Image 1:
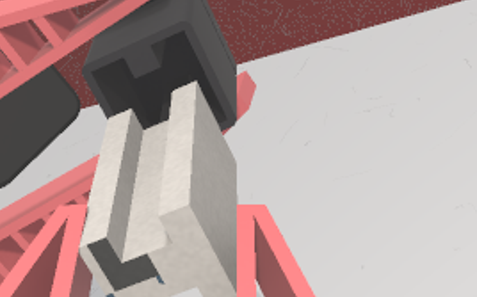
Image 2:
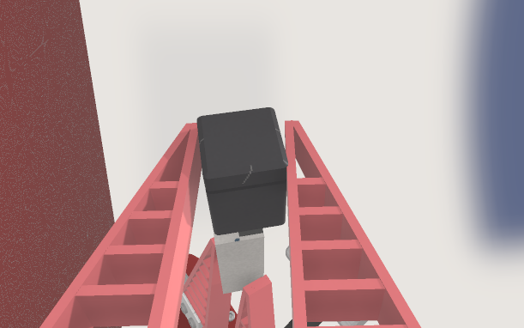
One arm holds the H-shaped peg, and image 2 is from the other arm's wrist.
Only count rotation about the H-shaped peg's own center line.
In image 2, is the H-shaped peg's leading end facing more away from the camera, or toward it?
toward

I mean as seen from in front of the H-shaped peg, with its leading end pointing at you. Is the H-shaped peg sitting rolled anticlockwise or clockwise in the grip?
clockwise
